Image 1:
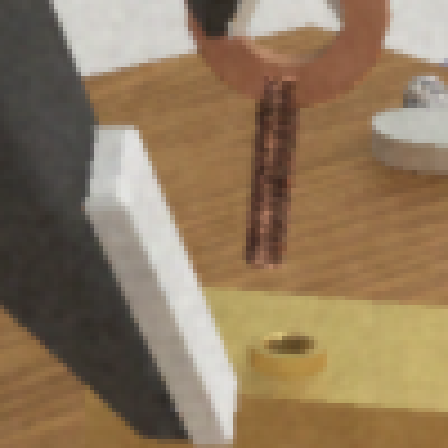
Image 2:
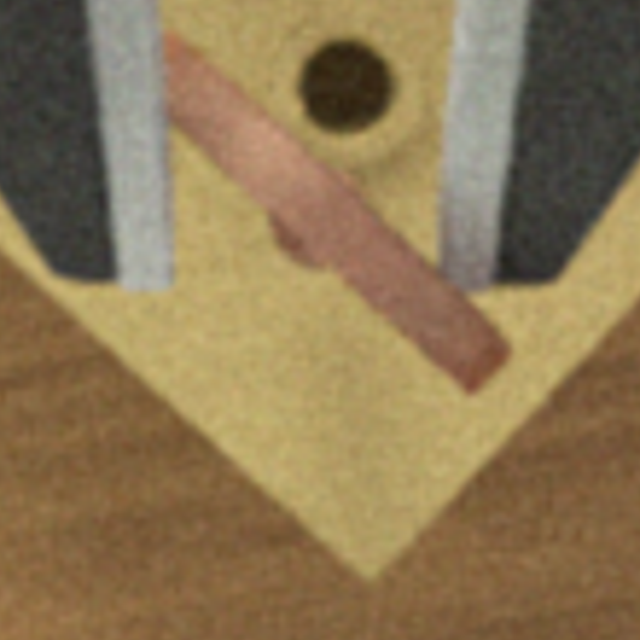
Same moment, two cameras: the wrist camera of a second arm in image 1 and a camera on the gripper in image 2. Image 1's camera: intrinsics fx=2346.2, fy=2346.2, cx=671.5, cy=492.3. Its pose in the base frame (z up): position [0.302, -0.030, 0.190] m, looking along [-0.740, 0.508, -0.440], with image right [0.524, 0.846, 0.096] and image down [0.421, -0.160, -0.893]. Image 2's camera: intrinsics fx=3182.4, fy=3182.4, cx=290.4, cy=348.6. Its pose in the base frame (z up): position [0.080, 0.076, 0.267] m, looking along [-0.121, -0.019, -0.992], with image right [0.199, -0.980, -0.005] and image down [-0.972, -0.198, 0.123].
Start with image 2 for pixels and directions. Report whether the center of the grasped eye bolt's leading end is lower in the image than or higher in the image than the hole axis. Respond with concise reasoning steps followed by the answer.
Tip at (317, 226), hole at (345, 89)
Gap along the axis ≈ 7.3 mm
Pushed straight in, it lands at (317, 216)
Its miss has a component of 126.9 px toward the bottom of the picture
Scale that way ≈ 17.27 px/mm
Offset = 126.9 / 17.27 = 7.3 mm
Answer: lower

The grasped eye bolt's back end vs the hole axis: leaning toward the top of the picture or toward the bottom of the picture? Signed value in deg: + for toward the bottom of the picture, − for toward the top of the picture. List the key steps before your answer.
Tip at (317, 226)
30 mm back along its center line: (317, 212)
If it were straight, that would be at (319, 281)
The difference has a component of 68.4 px toward the top of the picture
At about 21.48 px/mm, that's 68.4 / 21.48 = 3.2 mm
Its back end leans asin(3.2 / 30) = 6° that way, so its tip points toward the bottom of the picture
Answer: -6
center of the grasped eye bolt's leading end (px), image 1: (264, 260)
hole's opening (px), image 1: (288, 343)
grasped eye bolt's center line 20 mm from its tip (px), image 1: (279, 99)
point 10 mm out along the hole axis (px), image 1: (290, 261)
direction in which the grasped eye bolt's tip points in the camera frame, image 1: [-0.17, 0.85, 0.50]
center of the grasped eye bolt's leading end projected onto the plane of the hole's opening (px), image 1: (263, 319)

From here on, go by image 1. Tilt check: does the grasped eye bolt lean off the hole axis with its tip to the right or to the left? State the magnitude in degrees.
4 degrees left

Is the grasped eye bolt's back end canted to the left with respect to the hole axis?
no
